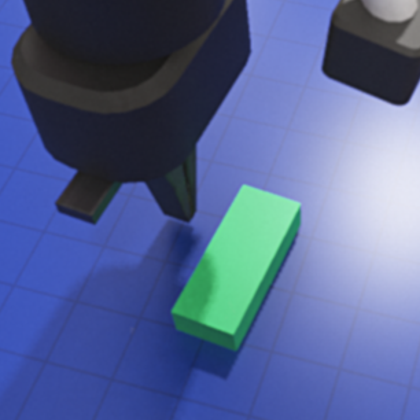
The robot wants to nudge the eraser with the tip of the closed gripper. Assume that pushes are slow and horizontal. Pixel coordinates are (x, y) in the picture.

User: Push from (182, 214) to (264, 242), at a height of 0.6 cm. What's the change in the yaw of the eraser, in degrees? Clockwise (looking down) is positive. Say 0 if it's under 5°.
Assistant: 34
